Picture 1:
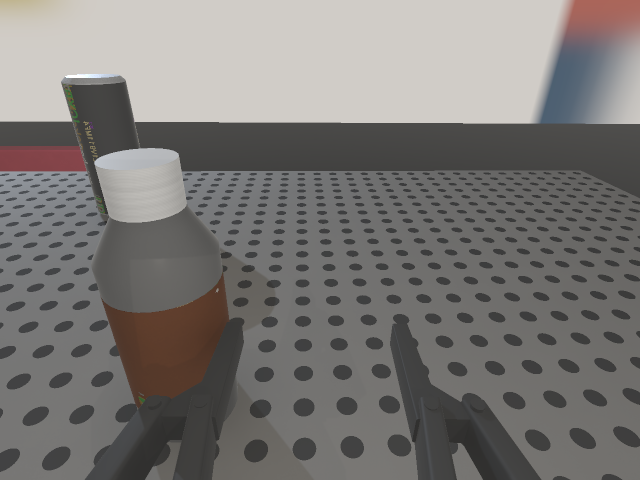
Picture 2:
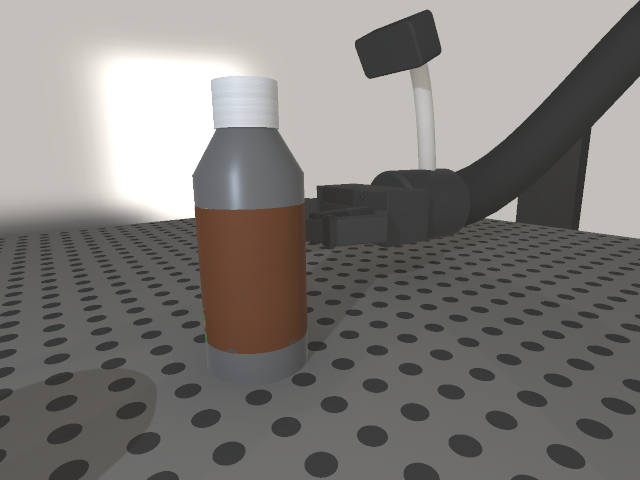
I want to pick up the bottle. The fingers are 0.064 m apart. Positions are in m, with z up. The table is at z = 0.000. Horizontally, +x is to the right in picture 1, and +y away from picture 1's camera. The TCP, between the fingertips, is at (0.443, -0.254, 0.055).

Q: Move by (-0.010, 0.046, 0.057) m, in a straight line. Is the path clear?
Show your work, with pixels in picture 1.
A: Path of the gripper's tip: (317, 333) to (298, 172)
Height above the table: 0.055 m to 0.112 m
After 0.022 m, a finger hits the bottle at (223, 297).
Answer: No.

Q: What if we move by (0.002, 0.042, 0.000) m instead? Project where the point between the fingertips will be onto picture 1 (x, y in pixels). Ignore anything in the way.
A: (320, 279)

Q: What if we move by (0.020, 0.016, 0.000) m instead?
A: (360, 310)

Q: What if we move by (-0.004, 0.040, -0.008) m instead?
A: (309, 292)

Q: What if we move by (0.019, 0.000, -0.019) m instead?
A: (358, 365)

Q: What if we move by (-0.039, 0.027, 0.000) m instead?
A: (239, 294)

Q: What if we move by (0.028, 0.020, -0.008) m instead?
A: (374, 317)

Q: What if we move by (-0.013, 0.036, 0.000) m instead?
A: (292, 284)
